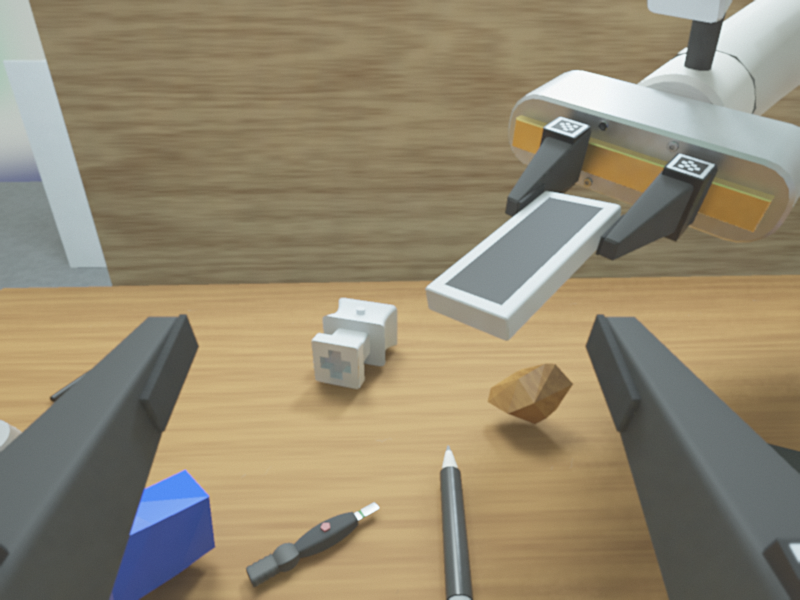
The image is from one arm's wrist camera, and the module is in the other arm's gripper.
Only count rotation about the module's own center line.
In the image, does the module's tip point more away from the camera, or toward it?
toward

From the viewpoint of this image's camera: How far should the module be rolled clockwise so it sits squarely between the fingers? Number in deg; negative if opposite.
11.1
